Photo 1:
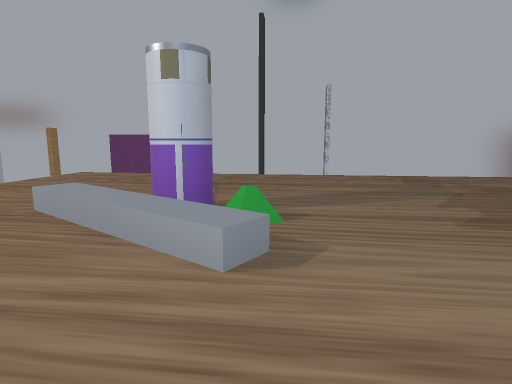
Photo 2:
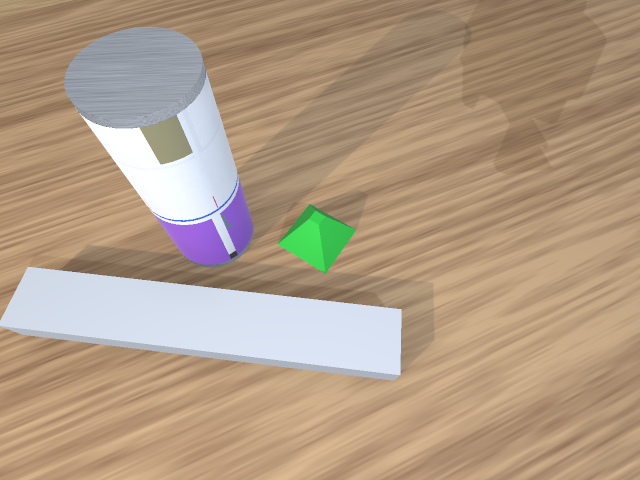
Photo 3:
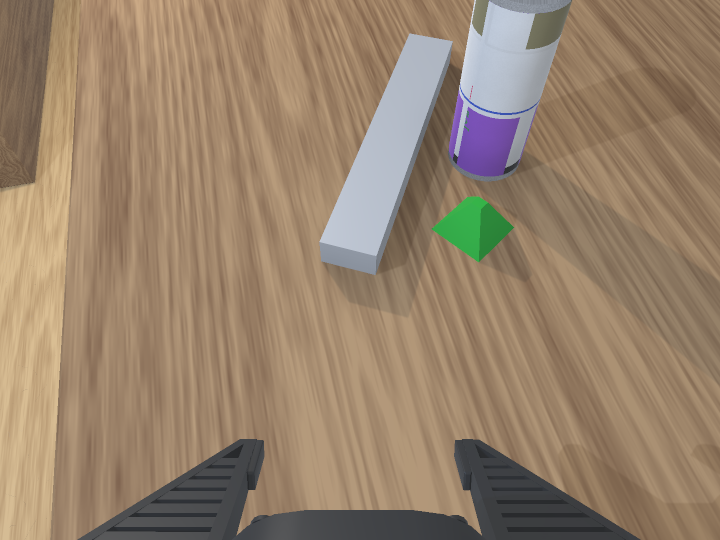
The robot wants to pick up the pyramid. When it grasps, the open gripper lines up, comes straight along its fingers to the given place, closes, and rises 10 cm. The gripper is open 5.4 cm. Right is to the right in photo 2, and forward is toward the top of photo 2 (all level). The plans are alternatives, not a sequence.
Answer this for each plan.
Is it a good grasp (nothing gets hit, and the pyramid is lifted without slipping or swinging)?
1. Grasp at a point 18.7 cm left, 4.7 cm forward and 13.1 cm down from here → No
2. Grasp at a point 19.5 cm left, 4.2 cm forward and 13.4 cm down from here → No
